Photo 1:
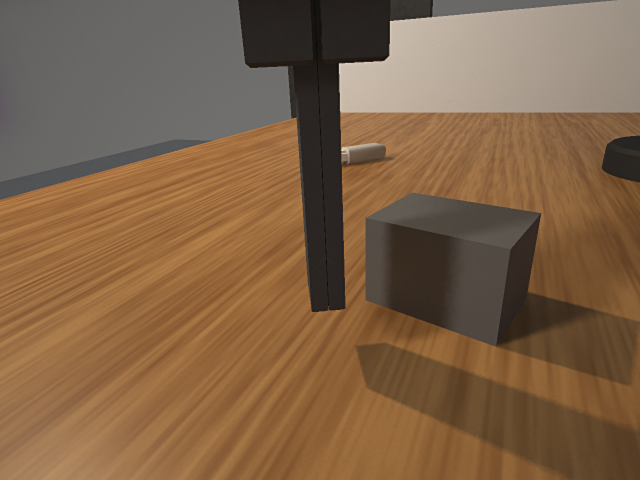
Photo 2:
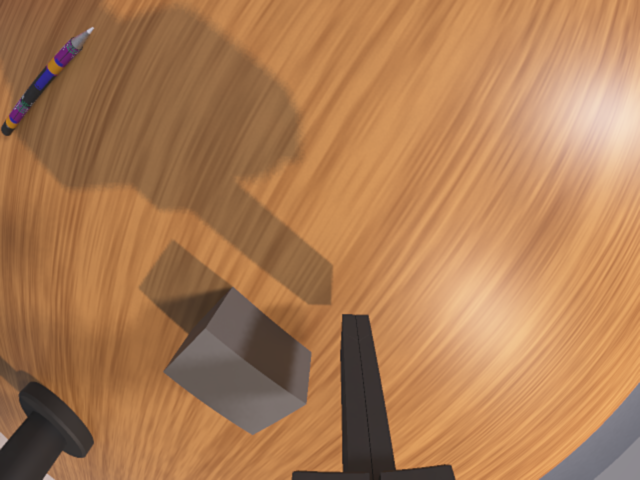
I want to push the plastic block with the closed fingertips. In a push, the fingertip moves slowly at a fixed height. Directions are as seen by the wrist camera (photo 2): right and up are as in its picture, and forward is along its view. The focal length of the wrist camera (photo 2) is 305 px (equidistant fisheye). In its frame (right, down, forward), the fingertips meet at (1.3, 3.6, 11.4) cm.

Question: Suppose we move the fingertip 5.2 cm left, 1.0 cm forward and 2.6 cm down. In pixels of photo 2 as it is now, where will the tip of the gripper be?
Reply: (232, 378)

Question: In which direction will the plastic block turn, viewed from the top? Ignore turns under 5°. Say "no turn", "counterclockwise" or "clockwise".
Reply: clockwise
